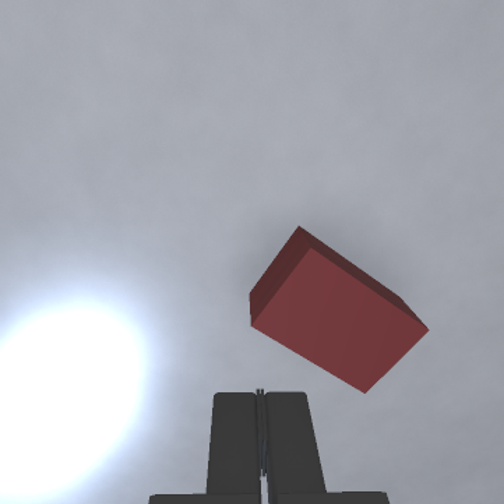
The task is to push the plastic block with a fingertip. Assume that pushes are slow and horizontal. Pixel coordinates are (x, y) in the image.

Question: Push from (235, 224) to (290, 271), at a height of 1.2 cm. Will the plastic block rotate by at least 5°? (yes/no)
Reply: no
